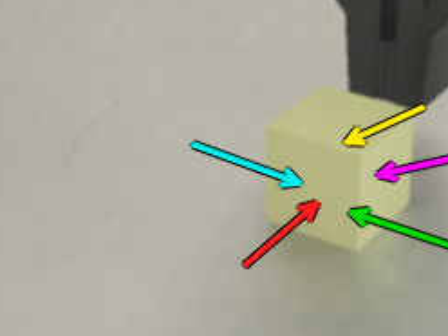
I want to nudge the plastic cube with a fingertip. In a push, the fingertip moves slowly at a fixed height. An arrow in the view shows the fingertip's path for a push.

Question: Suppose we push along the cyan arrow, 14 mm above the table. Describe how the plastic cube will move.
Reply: It slides, and turns counterclockwise by about 25° (seen from above).
